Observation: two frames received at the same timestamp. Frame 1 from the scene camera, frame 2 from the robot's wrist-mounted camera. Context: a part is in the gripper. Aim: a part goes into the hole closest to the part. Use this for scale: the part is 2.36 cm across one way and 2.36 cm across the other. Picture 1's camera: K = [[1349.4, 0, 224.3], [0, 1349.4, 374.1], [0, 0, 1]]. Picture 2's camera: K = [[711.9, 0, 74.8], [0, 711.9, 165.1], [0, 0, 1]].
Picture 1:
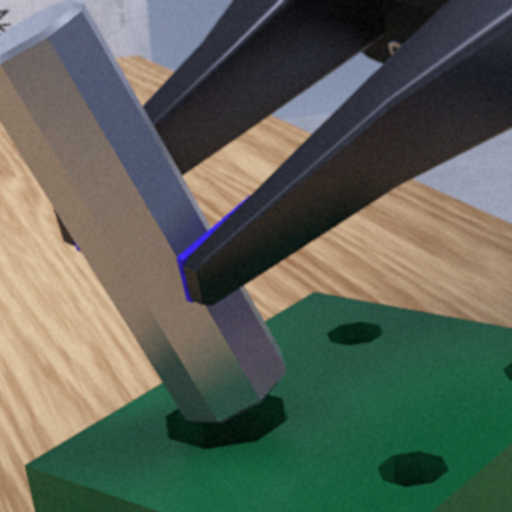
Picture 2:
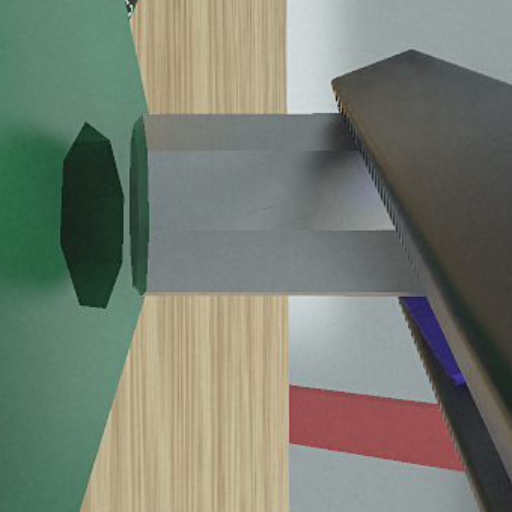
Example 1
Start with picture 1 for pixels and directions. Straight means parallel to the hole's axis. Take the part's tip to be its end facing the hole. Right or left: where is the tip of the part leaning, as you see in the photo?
right

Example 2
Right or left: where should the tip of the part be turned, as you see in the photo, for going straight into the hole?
left

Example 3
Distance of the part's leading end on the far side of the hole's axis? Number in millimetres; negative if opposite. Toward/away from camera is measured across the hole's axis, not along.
-1

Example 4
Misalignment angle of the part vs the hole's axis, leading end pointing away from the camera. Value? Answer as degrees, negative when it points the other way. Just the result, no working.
2
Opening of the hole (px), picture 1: [226, 417]
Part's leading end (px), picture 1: [236, 389]
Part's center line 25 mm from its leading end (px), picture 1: [180, 294]
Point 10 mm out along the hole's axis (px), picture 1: [219, 375]
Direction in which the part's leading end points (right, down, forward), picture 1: [0.46, 0.78, 0.43]
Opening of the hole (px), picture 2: [95, 216]
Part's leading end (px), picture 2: [133, 206]
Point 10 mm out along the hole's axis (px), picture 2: [163, 215]
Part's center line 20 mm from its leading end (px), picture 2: [279, 206]
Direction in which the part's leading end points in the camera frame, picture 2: [-1.00, 0.00, 0.03]
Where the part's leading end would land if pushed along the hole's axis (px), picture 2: [88, 208]
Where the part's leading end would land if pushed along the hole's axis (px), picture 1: [240, 417]

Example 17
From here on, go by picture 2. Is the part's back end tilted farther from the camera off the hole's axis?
Yes

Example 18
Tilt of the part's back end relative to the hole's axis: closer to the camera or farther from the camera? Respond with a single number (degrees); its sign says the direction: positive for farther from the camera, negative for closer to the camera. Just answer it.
20
